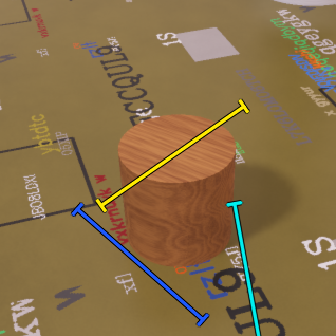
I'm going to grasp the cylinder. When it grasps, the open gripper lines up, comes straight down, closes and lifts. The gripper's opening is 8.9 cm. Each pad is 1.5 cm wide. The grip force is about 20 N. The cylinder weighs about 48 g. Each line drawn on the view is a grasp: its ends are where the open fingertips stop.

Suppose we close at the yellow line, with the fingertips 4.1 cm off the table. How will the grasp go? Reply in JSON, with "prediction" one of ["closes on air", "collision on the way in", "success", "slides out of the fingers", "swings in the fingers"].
{"prediction": "success"}
